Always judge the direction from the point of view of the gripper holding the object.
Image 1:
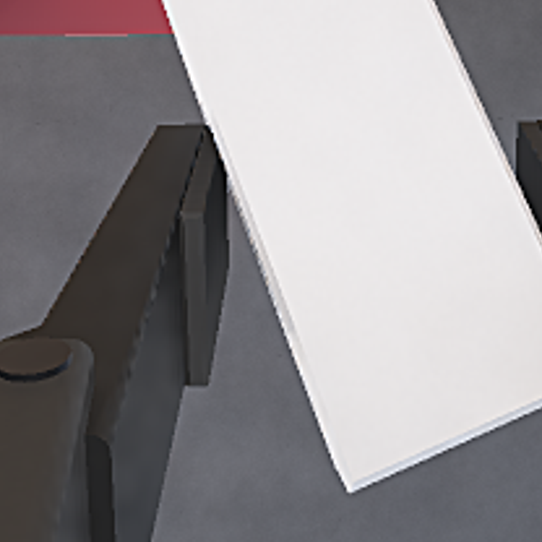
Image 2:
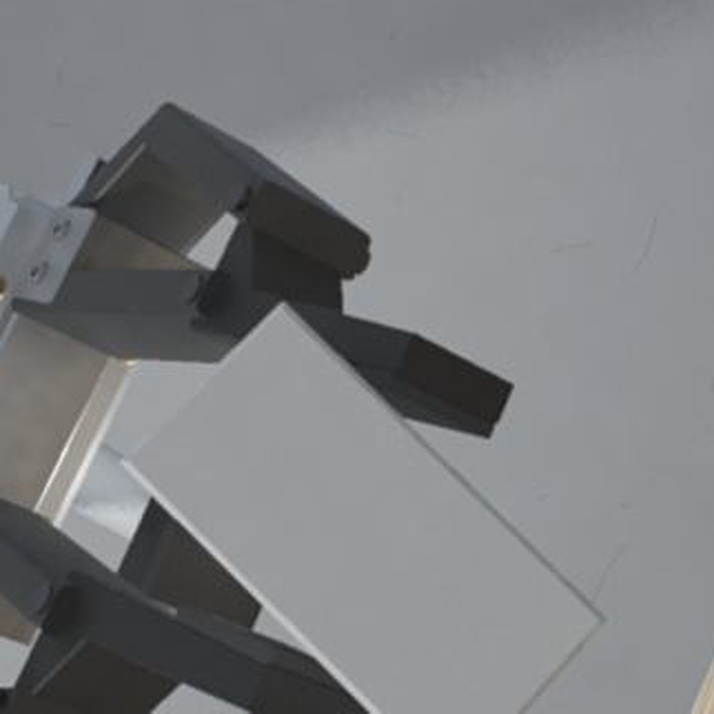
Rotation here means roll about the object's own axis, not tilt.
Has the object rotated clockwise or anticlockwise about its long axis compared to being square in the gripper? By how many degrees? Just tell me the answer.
21.1° anticlockwise
